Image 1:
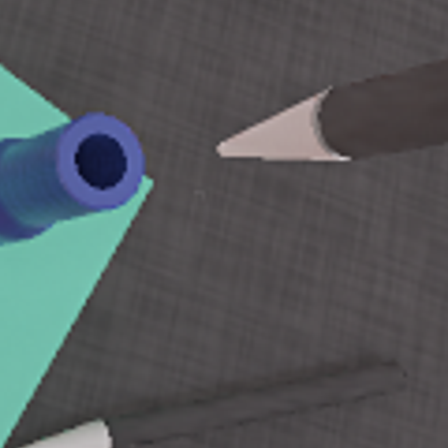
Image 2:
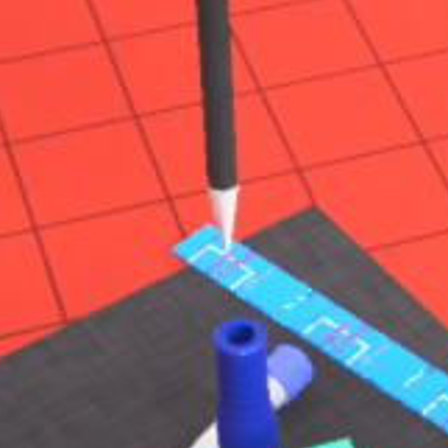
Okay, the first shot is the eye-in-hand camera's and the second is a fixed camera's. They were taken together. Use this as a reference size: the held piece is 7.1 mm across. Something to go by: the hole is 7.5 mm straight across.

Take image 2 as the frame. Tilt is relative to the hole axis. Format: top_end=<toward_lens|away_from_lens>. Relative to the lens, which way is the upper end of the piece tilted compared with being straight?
top_end=toward_lens

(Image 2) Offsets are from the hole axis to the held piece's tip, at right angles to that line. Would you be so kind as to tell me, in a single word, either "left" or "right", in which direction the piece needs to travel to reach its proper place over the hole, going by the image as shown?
right

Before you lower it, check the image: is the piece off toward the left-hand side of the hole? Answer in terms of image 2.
Yes

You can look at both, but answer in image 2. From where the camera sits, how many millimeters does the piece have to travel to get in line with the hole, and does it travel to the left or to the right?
1.7 mm, to the right

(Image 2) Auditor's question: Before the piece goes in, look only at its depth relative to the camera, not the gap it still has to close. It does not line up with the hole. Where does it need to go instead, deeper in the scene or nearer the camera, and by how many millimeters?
Deeper in the scene, 2.4 mm

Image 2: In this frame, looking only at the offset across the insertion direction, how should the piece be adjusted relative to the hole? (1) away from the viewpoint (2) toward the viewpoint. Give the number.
1

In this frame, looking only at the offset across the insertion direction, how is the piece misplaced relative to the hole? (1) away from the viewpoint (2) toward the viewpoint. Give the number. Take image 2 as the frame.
2
